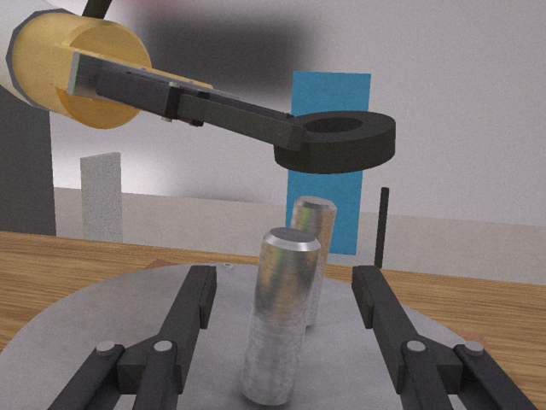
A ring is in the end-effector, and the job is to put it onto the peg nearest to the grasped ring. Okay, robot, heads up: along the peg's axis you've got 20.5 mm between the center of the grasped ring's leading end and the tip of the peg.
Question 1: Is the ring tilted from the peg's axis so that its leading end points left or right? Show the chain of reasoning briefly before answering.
Leading end at (333, 153)
10 mm back along its center line: (332, 131)
If it were straight, that would be at (337, 130)
The difference has a component of 5.0 px left
At about 2.33 px/mm, that's 5.0 / 2.33 = 2.1 mm
Its tail end leans asin(2.1 / 10) = 12° that way, so its leading end points right
So: Right
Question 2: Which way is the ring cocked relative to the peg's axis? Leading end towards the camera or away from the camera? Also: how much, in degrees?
Away, 12 degrees
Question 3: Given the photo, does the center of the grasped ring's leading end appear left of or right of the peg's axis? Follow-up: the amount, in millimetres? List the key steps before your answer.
Leading end at (333, 153), peg at (316, 200)
Gap along the axis ≈ 20.5 mm
Pushed straight on, it lands at (325, 198)
Its miss has a component of 8.7 px right
Scale that way ≈ 2.28 px/mm
Offset = 8.7 / 2.28 = 3.8 mm
So: Right, 3.8 mm
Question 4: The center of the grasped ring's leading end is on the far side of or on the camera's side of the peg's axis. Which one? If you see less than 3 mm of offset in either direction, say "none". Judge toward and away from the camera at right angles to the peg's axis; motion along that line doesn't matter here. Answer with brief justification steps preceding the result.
Leading end at (333, 153), peg at (316, 200)
Gap along the axis ≈ 20.5 mm
Pushed straight on, it lands at (325, 198)
Its miss has a component of 3.3 px away from the camera
Scale that way ≈ 0.46 px/mm
Offset = 3.3 / 0.46 = 7.2 mm
So: Far side
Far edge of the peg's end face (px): (317, 197)
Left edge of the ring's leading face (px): (275, 155)
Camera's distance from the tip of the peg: 20.3 cm
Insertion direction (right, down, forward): [-0.15, 0.96, 0.23]
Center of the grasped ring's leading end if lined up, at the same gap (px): (324, 153)
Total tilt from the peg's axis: 17 degrees
